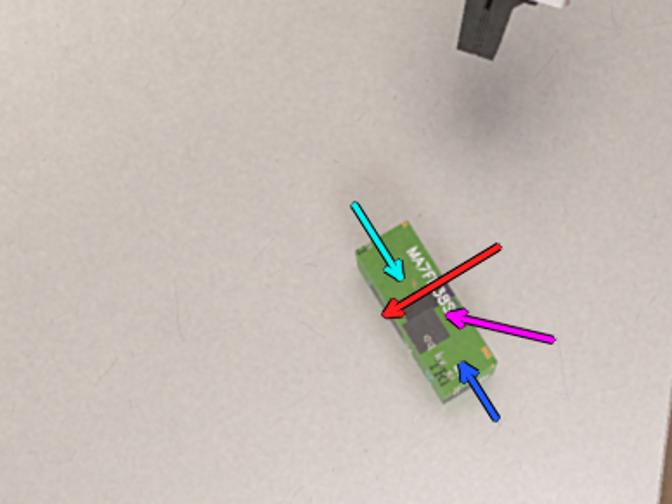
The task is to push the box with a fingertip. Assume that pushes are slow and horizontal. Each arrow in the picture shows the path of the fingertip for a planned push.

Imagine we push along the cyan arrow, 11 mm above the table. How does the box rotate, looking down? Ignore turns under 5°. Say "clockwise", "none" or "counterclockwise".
none
